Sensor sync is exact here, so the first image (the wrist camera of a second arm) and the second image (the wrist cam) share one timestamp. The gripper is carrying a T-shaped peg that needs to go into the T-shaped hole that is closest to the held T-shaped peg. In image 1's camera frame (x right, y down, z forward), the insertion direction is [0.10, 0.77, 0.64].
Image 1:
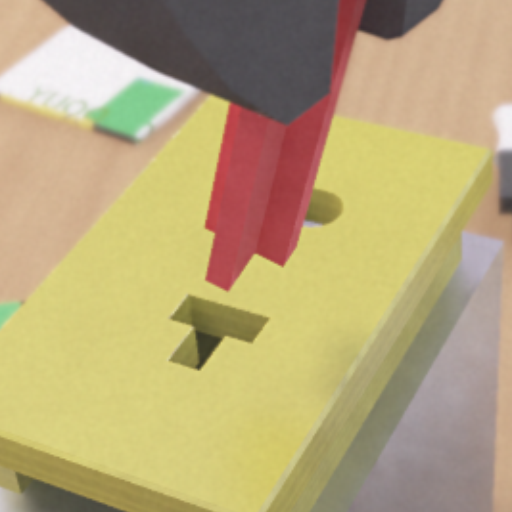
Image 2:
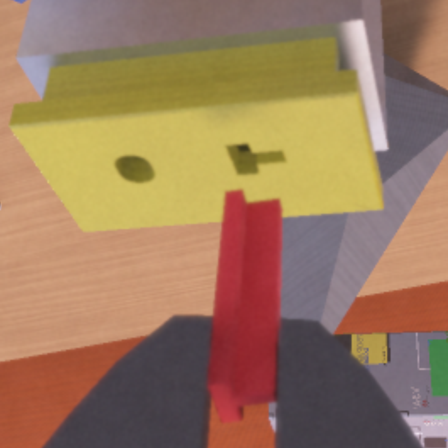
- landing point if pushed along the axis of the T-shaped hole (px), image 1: (248, 357)
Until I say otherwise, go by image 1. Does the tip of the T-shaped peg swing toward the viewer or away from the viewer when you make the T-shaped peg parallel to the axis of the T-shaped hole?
toward
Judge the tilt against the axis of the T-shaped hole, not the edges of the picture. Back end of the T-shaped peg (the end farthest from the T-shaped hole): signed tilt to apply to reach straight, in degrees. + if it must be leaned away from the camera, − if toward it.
13°
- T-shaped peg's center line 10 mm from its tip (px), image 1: (255, 180)
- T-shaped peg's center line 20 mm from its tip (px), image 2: (250, 309)
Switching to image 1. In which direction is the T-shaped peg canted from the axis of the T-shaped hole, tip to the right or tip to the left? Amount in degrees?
left, 12°
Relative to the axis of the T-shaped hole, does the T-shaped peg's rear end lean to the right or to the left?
right
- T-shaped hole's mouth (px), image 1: (206, 334)
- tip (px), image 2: (256, 205)
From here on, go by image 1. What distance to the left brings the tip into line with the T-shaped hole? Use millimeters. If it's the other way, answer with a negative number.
3.4
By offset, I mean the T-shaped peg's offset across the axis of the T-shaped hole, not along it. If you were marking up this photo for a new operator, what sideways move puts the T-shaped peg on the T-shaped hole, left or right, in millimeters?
Left, 3.4 mm
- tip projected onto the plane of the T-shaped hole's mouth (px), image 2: (259, 140)
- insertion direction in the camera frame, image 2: [0.03, -0.77, 0.64]
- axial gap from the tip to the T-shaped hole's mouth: 11.7 mm
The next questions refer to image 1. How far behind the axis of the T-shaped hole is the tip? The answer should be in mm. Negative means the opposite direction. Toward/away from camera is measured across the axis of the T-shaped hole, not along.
-3.8
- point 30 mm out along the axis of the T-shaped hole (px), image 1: (168, 55)
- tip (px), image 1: (236, 258)
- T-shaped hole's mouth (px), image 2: (257, 158)
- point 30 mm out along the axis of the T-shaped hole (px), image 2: (248, 338)
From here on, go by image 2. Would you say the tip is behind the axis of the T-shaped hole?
no
